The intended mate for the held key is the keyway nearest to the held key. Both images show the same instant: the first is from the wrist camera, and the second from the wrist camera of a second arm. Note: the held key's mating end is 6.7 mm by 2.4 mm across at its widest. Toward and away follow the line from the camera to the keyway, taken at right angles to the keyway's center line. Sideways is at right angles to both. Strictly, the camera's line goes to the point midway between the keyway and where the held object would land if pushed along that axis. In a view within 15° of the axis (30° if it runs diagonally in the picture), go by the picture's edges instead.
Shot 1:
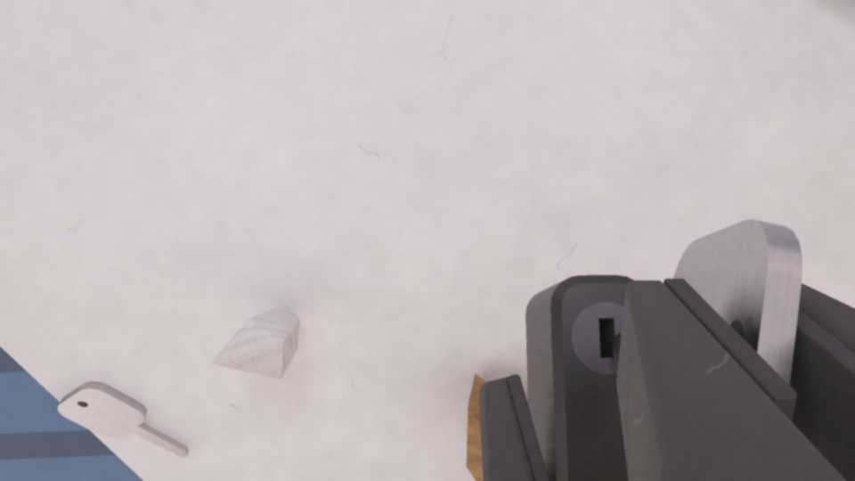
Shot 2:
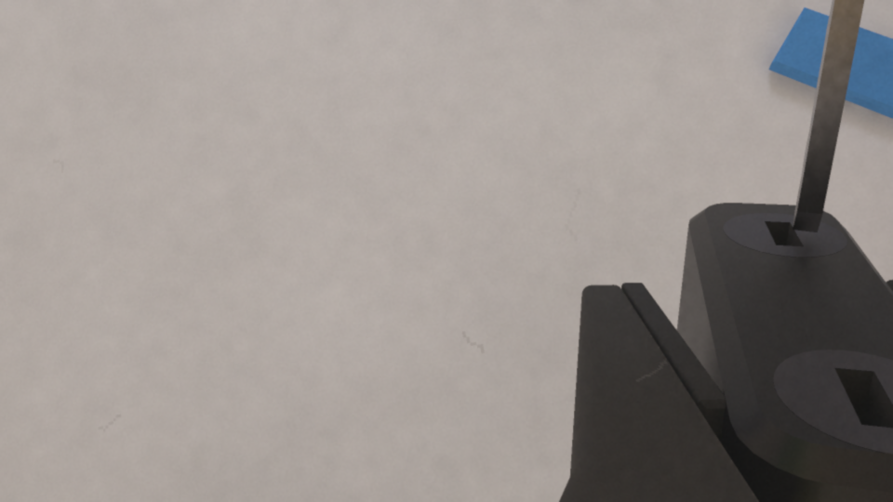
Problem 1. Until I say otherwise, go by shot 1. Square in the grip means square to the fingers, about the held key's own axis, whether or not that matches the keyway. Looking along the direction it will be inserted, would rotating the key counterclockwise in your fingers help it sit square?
Yes
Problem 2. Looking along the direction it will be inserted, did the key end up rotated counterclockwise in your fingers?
No
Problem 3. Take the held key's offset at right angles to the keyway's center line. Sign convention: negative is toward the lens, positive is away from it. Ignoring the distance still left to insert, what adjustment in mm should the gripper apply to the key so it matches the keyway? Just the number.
-2
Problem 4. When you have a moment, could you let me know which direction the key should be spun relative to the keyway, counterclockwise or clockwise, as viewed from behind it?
Counterclockwise
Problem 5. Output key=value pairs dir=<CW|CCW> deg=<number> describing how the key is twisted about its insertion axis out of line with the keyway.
dir=CW deg=12
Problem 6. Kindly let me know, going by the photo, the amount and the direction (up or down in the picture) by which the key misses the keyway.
Down, 1 mm
